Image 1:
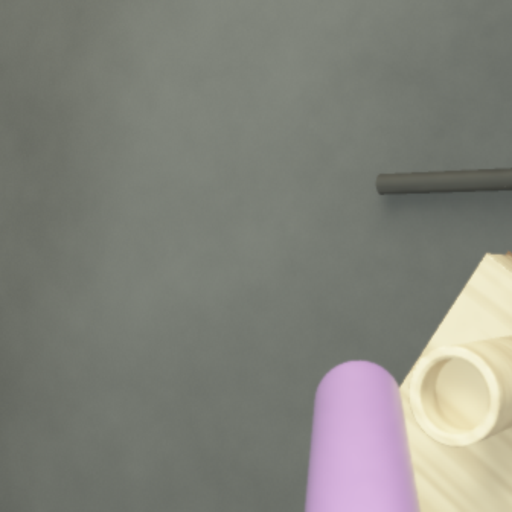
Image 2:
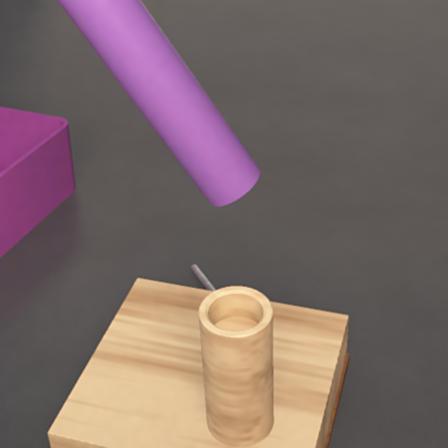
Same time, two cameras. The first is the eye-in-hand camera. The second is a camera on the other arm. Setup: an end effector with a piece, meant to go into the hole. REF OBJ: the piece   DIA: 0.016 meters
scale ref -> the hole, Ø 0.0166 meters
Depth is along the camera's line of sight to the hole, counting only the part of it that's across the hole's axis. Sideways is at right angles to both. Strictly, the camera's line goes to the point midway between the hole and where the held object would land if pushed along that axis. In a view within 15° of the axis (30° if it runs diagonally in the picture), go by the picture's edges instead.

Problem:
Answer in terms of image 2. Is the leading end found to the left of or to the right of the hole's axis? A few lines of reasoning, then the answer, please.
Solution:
Leading end at (234, 185), hole at (235, 309)
Gap along the axis ≈ 47.2 mm
Pushed straight in, it lands at (239, 318)
Its miss has a component of 3.3 px to the right
Scale that way ≈ 3.39 px/mm
Offset = 3.3 / 3.39 = 1.0 mm
So: right
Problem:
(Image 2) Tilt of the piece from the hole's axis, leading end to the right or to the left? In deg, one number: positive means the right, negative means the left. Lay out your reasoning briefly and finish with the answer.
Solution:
Leading end at (234, 185)
50 mm back along its center line: (122, 32)
If it were straight, that would be at (227, 6)
The difference has a component of 107.0 px to the left
At about 4.24 px/mm, that's 107.0 / 4.24 = 25.2 mm
Its tail end leans asin(25.2 / 50) = 30° that way, so its leading end points to the right
So: 30
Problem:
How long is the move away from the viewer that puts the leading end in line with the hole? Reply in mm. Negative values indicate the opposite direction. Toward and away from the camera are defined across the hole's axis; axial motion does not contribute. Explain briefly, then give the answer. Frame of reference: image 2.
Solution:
Image 2: leading end at (234, 185), hole at (235, 309)
Image 1: leading end at (358, 403), hole at (452, 396)
Let g be the gap along the axis, d the offset away from image 2's camera, and s the offset to the right in image 2
s ≈ 1.0 mm
In image 2 it looks 32.2 mm out along the axis: 0.74 g + 0.68 d = 32.2
In image 1 it looks -3.5 mm across the axis (down is positive): 0.8 d - 0.59 s = -3.5
Solving: g = 46.9 mm, d = -3.6 mm
So: 3.6
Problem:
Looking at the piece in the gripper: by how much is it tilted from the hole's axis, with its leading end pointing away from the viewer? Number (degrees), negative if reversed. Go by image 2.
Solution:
-5
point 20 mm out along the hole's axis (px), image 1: (416, 407)
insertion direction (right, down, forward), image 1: [0.47, 0.17, 0.87]
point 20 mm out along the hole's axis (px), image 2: (233, 257)
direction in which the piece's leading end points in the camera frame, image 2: [0.55, 0.74, 0.38]
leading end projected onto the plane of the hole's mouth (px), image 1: (452, 379)
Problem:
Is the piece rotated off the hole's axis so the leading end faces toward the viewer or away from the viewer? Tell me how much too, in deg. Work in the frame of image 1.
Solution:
away, 23°
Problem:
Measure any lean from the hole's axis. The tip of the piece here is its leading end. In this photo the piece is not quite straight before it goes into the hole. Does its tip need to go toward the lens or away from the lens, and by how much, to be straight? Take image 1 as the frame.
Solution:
Toward the lens, 23°
